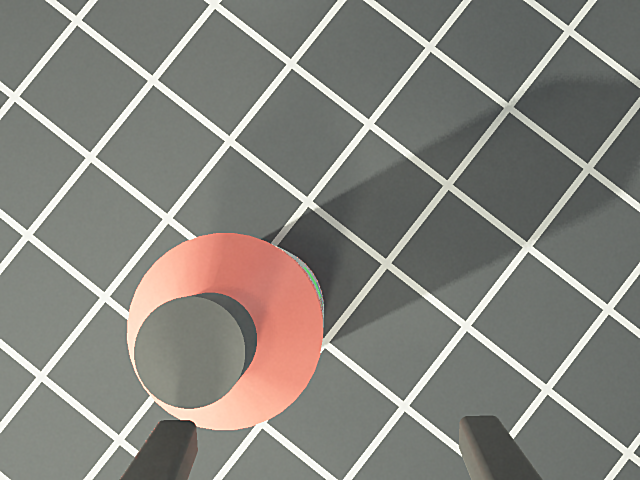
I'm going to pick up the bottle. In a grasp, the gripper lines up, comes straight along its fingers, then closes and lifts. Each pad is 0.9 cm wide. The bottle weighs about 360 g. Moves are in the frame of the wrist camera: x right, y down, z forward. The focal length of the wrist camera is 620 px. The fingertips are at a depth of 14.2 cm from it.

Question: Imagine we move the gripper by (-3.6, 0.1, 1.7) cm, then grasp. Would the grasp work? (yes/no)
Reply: no

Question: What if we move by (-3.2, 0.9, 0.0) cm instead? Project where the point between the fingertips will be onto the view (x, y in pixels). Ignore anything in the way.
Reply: (187, 474)
